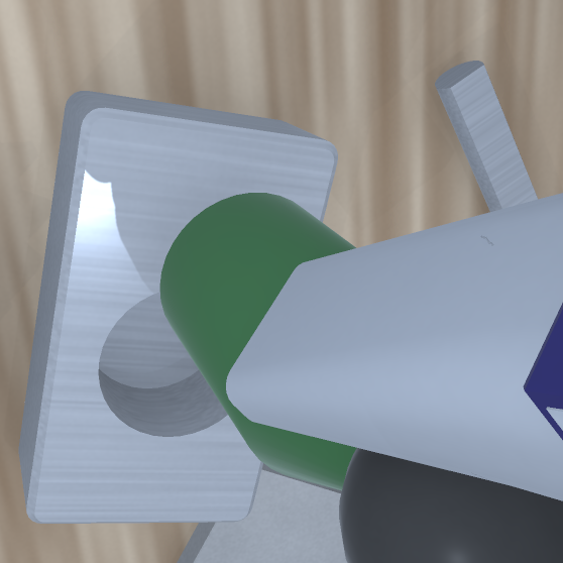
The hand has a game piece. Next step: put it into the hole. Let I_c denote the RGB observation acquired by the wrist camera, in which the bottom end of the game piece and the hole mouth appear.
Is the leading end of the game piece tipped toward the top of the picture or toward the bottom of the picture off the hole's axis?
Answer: Up
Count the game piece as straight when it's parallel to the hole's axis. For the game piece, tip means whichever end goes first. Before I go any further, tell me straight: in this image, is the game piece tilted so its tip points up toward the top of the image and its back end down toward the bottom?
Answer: Yes
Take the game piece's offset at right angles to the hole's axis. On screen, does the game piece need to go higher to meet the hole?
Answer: No
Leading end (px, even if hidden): x=243, y=275
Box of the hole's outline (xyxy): [98, 287, 258, 436]
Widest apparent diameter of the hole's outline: 166 px
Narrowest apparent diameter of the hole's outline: 143 px
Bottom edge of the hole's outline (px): x=180, y=436
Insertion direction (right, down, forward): [-0.24, -0.34, 0.91]
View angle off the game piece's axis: 33.5°
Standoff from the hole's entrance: 10 mm
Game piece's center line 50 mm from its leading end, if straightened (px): x=471, y=514
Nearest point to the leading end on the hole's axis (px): x=200, y=397
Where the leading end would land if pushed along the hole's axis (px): x=219, y=250
